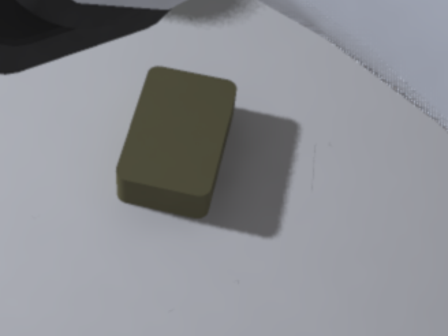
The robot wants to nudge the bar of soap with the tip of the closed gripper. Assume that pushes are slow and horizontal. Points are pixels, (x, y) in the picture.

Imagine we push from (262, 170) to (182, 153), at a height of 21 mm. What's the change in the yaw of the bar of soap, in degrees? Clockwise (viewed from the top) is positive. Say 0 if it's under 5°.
19
